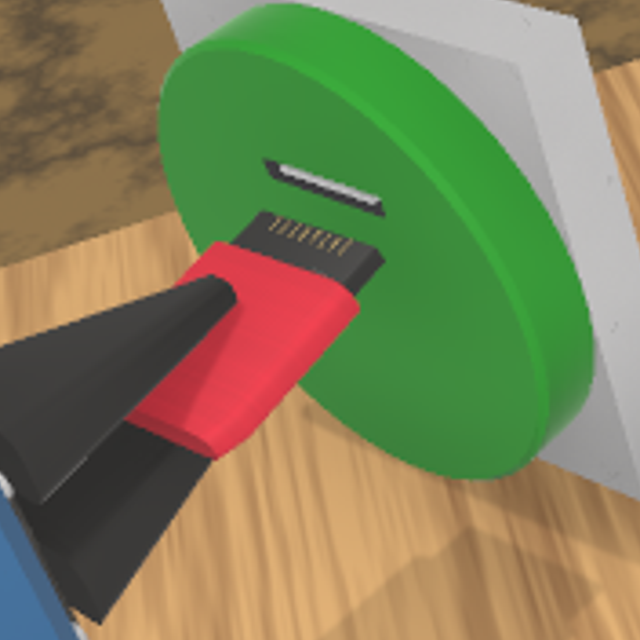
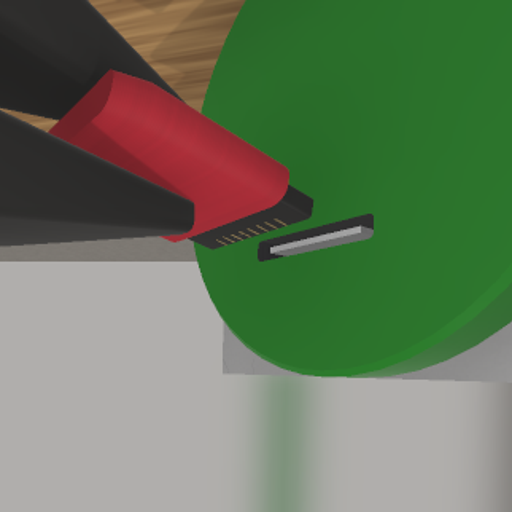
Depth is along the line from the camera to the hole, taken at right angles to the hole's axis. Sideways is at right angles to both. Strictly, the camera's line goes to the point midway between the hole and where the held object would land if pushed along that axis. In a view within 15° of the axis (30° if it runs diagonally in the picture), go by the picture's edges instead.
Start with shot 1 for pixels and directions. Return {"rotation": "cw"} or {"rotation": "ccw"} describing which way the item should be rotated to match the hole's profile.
{"rotation": "cw"}
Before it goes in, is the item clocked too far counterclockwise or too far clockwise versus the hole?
counterclockwise
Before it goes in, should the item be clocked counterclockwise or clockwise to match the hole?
clockwise
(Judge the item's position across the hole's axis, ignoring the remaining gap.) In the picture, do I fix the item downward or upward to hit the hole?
Fix it upward in the picture.
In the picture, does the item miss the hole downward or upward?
It misses downward in the picture.
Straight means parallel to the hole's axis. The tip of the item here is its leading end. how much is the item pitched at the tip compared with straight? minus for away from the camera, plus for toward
+6°
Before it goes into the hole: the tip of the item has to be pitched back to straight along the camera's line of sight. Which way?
Away from the lens
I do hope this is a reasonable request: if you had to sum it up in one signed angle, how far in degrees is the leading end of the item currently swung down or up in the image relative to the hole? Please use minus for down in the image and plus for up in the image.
+9°
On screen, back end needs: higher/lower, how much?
Higher, 9°
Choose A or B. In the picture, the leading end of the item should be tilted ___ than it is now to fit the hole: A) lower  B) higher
A
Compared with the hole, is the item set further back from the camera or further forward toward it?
Further forward
